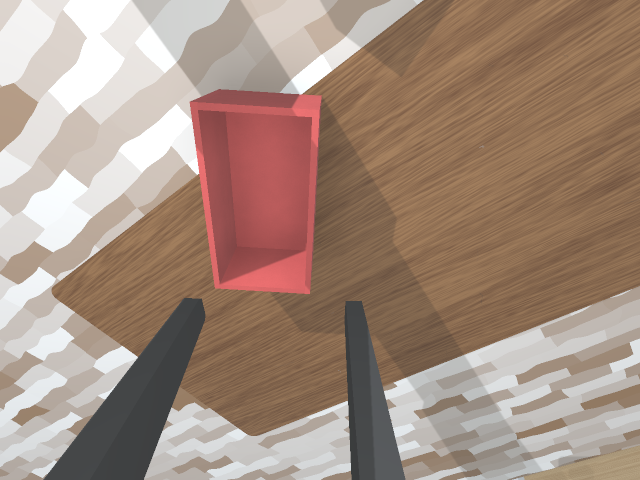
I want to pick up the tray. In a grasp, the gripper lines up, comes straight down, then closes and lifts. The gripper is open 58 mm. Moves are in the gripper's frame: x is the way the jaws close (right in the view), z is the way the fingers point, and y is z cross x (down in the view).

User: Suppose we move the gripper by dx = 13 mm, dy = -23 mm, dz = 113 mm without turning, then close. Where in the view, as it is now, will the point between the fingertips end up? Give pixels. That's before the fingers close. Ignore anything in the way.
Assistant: (316, 165)

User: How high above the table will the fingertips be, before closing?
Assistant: 34 mm

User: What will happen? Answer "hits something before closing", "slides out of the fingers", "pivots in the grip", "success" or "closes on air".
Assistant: success

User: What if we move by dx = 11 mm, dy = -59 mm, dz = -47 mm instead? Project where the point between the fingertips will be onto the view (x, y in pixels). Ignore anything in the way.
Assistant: (276, 246)

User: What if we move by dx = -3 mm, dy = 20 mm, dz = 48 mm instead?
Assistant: (282, 276)

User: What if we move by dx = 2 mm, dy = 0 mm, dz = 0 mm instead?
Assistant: (279, 308)

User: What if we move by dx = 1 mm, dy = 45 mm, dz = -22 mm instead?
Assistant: (276, 423)

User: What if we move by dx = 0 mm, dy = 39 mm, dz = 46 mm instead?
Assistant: (289, 304)

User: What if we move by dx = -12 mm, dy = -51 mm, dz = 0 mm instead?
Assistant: (226, 190)

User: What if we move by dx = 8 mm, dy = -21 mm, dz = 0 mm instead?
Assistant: (292, 265)

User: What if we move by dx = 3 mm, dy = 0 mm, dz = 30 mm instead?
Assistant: (289, 266)
